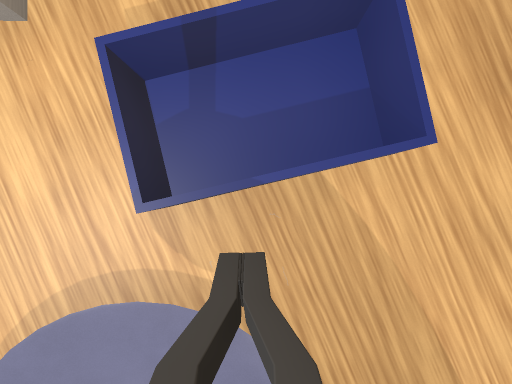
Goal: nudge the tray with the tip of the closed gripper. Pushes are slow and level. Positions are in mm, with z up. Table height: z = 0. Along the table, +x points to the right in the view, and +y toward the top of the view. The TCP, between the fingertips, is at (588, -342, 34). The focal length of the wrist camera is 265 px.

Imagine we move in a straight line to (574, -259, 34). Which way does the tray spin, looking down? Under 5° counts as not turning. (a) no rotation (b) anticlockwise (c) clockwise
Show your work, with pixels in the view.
The push goes from (243, 267) to (215, 98).
In the view, it goes mostly up.
The center of mass is at (263, 108). Projected to the push's height, it's at (263, 97).
The push's line passes left of the center of mass.
Pushing up, left of the center of mass, turns it clockwise.
Answer: c
